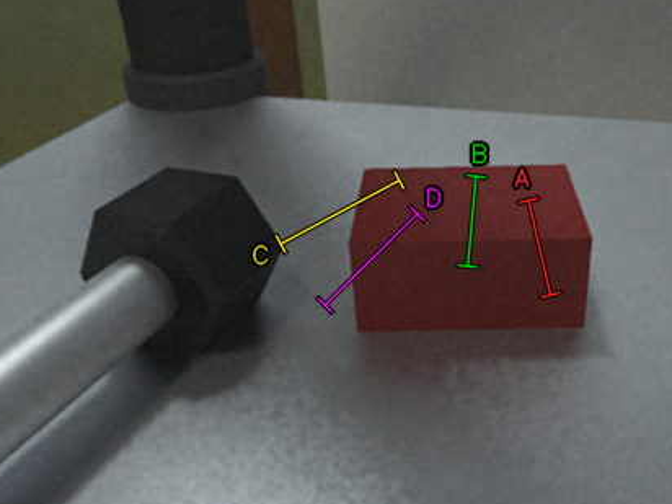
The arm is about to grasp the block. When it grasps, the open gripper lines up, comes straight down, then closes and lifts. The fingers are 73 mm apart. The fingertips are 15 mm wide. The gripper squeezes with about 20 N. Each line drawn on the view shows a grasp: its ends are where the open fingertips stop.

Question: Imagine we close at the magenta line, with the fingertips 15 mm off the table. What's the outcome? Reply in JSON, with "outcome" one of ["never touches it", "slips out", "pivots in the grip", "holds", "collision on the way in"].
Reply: {"outcome": "collision on the way in"}
